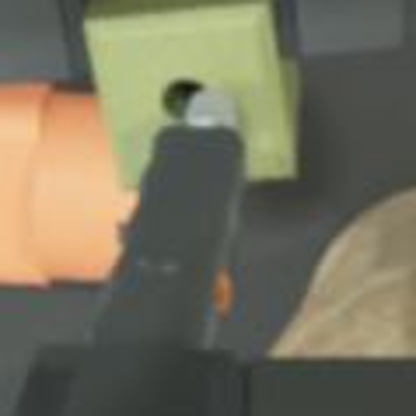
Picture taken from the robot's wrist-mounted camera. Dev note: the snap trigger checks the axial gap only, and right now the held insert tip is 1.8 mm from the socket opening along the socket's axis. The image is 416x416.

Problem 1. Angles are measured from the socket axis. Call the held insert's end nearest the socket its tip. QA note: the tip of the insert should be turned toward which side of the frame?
Left

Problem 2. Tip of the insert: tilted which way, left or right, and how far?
3° to the right

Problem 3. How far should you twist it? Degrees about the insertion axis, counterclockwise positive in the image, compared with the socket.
+7

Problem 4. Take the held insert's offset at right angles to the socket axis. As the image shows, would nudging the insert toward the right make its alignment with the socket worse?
Yes

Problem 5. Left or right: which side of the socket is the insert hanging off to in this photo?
right

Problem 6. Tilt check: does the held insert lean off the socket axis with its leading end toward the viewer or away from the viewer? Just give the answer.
away
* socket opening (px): (186, 100)
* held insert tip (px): (212, 111)
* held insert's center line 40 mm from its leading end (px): (139, 387)
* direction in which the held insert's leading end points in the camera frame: [0.05, -0.46, 0.89]
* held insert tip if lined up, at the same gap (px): (184, 112)
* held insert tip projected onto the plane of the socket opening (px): (214, 99)
